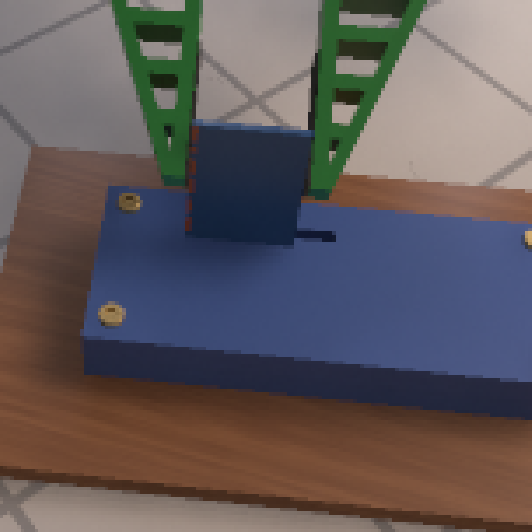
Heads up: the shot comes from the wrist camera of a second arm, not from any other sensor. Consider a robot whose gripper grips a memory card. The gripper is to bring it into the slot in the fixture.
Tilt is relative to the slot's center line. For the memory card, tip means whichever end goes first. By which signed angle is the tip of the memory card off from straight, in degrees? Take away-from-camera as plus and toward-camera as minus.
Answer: -7°
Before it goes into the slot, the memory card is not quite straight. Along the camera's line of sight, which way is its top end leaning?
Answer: Away from the camera
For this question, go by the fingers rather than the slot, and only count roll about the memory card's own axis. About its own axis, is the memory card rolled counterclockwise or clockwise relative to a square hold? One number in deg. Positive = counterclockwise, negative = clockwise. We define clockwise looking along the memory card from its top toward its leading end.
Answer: 0
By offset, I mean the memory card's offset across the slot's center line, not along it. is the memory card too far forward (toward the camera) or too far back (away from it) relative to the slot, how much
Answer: too far forward, 5.1 mm
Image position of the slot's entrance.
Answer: [281, 231]
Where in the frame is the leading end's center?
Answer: [239, 238]
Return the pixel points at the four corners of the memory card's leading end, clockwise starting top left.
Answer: [185, 230], [293, 240], [293, 247], [184, 236]
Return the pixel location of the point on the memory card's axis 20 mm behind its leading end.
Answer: [247, 171]
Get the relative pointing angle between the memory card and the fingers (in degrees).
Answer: 56°
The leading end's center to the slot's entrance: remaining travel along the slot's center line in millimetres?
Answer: 1.7 mm
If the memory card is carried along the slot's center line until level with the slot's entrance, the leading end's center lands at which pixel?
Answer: [238, 243]
